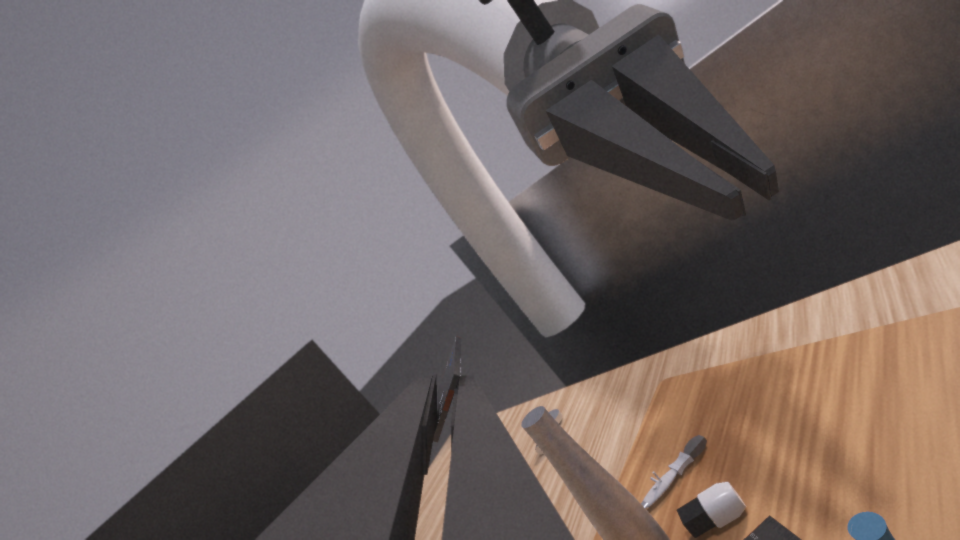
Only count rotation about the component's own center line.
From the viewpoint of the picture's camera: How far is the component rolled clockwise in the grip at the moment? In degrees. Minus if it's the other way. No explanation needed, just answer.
18

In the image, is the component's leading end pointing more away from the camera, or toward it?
away
